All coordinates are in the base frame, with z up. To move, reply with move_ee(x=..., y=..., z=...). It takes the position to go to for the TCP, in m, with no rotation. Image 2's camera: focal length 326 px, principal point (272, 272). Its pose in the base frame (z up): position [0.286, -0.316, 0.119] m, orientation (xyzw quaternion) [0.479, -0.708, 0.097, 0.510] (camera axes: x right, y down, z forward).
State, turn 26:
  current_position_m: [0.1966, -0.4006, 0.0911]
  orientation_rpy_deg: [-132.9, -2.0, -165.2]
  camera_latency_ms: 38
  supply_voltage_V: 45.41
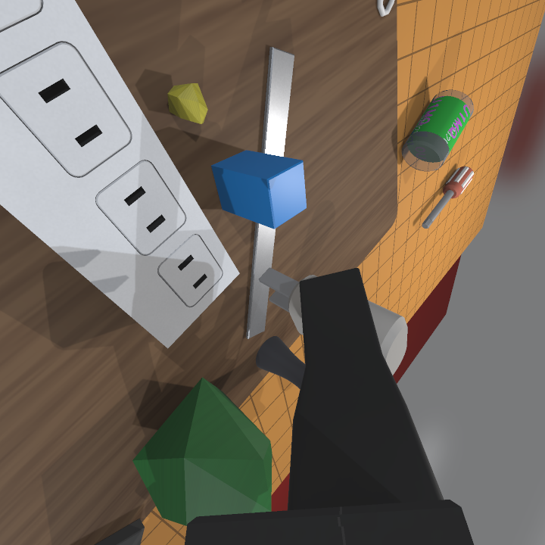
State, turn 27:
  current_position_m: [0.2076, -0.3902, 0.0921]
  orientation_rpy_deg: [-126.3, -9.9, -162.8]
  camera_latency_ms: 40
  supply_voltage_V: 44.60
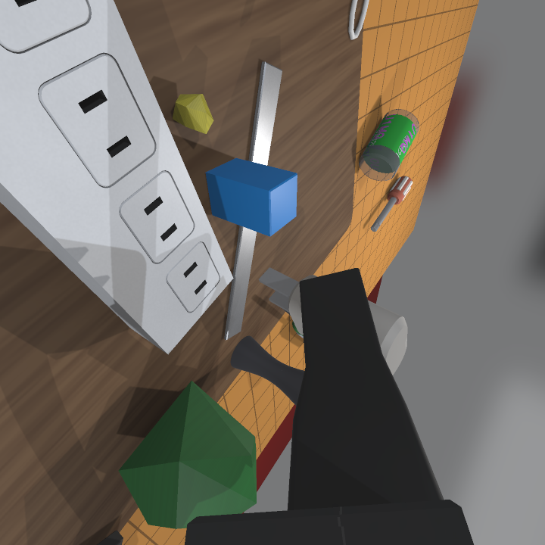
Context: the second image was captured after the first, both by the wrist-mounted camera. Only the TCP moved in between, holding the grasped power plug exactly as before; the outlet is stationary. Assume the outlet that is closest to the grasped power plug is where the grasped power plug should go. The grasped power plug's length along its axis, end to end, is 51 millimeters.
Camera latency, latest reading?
40 ms
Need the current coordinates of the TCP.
[0.2076, -0.3902, 0.0921]
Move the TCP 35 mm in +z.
move_ee(x=0.2076, y=-0.3902, z=0.1271)
